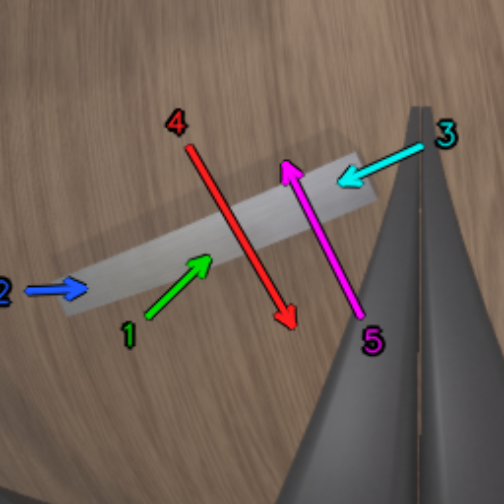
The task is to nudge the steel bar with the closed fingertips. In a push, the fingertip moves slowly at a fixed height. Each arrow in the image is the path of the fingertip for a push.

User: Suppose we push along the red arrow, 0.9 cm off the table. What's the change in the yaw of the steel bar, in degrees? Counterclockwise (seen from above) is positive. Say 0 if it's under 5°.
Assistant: -37
